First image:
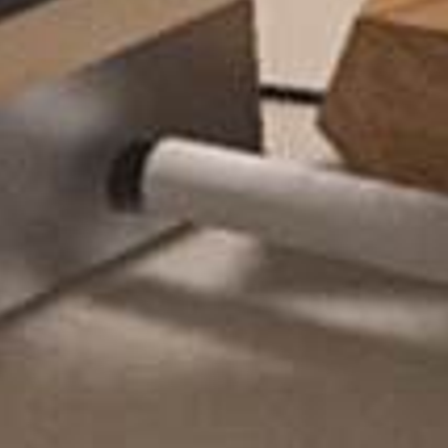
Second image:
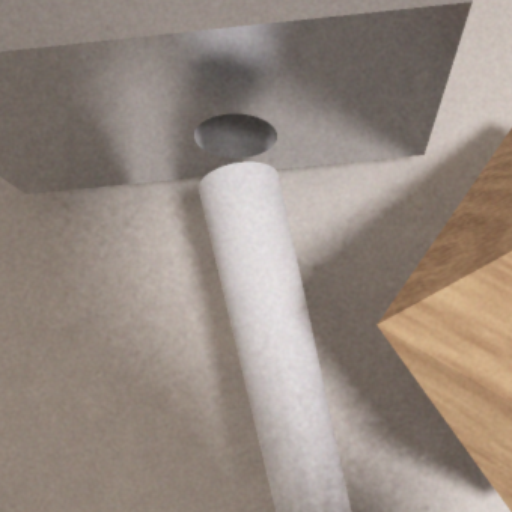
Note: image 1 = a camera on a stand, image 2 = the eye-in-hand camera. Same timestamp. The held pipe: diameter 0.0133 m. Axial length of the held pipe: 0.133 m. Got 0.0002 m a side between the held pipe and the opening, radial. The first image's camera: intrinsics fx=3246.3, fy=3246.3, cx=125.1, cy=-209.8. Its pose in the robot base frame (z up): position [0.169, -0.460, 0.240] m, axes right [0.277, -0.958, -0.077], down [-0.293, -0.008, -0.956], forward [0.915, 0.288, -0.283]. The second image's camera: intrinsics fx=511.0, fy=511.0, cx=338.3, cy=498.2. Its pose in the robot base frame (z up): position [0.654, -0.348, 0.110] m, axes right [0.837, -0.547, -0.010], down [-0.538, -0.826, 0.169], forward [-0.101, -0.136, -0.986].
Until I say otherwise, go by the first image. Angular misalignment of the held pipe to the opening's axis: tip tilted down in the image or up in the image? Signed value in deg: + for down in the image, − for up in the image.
4
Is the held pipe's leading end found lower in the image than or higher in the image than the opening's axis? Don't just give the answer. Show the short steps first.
Tip at (166, 177), opening at (134, 178)
Gap along the axis ≈ 7.9 mm
Pushed straight in, it lands at (133, 167)
Its miss has a component of 10.4 px up in the image
Scale that way ≈ 5.83 px/mm
Offset = 10.4 / 5.83 = 1.8 mm
Answer: higher
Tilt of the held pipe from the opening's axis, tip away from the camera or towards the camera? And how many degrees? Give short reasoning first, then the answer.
If it were straight, the held pipe would be seen about 49° from end-on
It's seen about 55° from end-on
Its rear end leans 55 - 49 = 6° away from the camera, so its tip points towards the camera
Answer: towards, 6°
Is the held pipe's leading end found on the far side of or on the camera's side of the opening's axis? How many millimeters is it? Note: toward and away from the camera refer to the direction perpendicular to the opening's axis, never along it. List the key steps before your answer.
The first image: tip at (166, 177), opening at (134, 178)
The second image: tip at (239, 183), opening at (236, 137)
Let g be the gap along the axis, d the offset away from the first image's camera, and s the offset downward in the first image
s ≈ -1.8 mm
In the first image it looks 5.2 mm out along the axis: 0.75 g + 0.66 d = 5.2
In the second image it looks -0.3 mm across the axis (right is positive): 0.92 d - 0.39 s = -0.3
Solving: g = 7.9 mm, d = -1.1 mm
Answer: camera's side, 1.1 mm
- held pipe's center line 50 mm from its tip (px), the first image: (414, 232)
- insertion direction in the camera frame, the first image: [-0.71, -0.15, 0.69]
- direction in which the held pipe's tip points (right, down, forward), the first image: [-0.79, -0.10, 0.60]
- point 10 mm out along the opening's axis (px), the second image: (243, 202)
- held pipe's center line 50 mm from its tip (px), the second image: (306, 479)
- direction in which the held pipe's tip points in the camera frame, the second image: [-0.21, -0.97, -0.15]
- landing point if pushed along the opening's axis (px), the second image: (233, 130)
